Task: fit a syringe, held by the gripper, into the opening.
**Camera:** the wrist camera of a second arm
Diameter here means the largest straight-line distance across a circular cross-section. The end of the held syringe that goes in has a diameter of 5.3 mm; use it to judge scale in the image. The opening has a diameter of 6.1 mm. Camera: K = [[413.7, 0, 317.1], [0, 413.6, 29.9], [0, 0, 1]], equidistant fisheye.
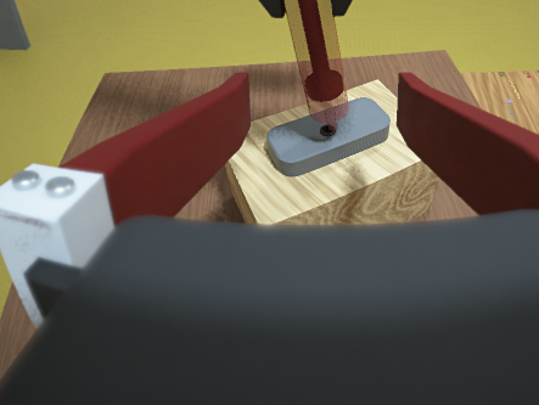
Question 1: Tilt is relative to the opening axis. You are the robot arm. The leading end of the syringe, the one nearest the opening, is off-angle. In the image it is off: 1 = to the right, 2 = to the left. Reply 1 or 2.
1
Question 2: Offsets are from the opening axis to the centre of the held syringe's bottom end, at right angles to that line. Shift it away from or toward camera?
Away
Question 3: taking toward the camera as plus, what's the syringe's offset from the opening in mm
+3.0 mm
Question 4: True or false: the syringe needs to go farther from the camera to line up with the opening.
True
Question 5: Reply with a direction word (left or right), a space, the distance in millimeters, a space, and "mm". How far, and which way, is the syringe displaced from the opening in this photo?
right 2.8 mm
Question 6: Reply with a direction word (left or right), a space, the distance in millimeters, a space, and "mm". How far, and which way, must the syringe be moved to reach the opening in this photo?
left 2.8 mm
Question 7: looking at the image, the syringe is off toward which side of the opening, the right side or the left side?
the right side
